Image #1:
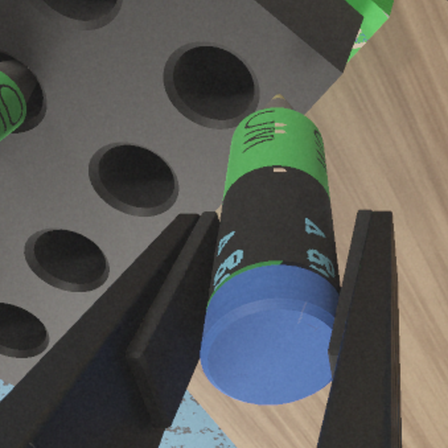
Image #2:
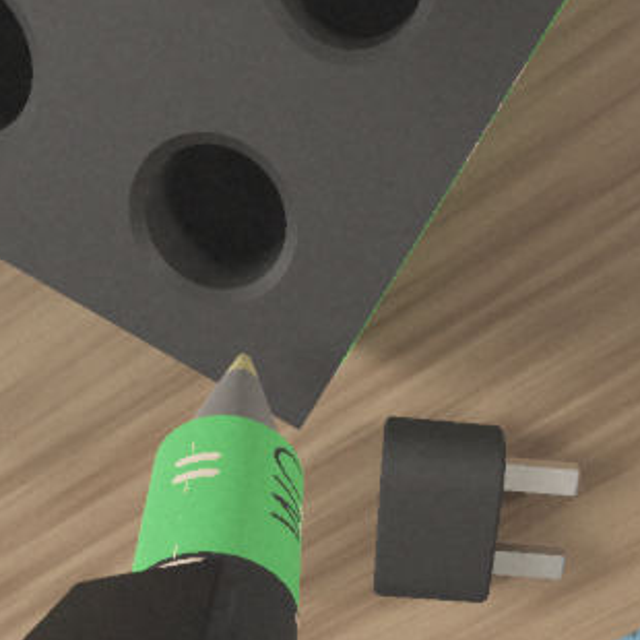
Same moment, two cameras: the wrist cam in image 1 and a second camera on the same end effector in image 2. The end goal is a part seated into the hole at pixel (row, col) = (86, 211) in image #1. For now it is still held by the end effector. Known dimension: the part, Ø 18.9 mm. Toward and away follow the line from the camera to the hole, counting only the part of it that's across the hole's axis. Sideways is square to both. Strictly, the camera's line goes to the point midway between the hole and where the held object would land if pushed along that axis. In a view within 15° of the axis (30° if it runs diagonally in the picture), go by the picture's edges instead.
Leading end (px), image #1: [279, 97]
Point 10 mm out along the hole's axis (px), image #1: [199, 103]
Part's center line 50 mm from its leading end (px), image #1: [277, 200]
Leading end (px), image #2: [244, 359]
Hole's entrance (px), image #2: [213, 222]
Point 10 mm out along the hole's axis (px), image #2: [201, 238]
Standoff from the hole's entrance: 6.7 mm
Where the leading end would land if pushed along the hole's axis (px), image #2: [250, 345]
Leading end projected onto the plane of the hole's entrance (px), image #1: [284, 87]

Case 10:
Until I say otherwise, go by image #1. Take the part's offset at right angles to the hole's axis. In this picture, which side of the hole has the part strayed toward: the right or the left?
It has strayed toward the right.

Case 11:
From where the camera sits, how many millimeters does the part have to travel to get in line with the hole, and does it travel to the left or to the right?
18.5 mm, to the left

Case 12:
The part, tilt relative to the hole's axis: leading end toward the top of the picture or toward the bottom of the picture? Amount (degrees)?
Down, 1°

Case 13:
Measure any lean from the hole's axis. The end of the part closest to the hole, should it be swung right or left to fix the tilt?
It should be swung right.

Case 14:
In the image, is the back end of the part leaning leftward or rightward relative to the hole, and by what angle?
Rightward, 13°

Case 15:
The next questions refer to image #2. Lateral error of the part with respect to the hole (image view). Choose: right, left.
Right

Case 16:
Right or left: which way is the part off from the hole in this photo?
It's off to the right.
